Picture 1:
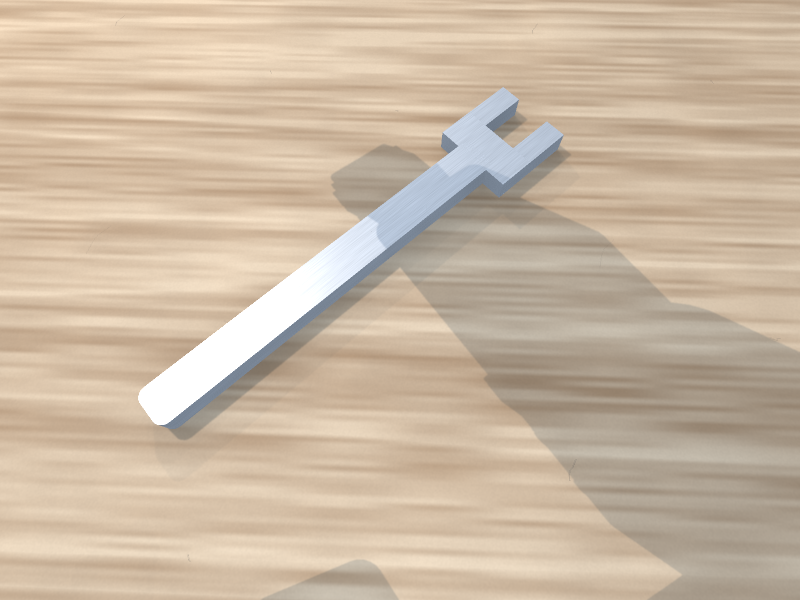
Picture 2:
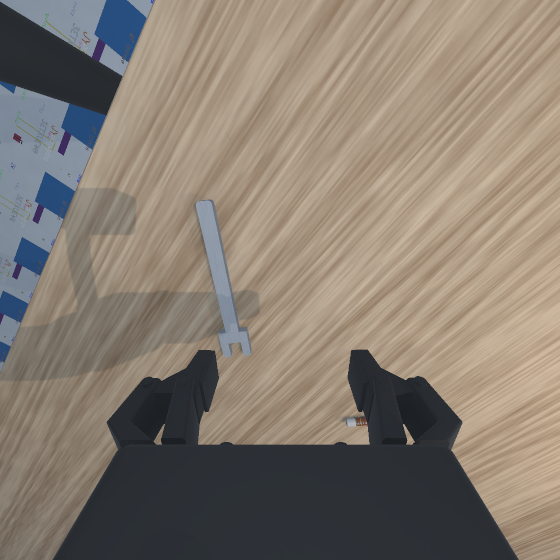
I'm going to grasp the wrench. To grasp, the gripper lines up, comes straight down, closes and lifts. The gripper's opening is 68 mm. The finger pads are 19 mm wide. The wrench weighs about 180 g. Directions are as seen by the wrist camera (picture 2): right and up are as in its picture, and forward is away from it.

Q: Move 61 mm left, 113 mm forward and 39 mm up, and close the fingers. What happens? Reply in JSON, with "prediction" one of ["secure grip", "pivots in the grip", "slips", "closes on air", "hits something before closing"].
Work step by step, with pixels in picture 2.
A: Open fingertips: (184, 284) and (253, 284)
Their height above the table: 13 mm
Way in: clear.
Between the pads: nothing. They close 4 mm short of it.
Answer: {"prediction": "closes on air"}

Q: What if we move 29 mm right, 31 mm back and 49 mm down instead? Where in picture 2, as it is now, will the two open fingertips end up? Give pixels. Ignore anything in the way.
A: (270, 516) and (446, 517)

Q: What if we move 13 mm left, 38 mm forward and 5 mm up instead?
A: (212, 338) and (313, 337)
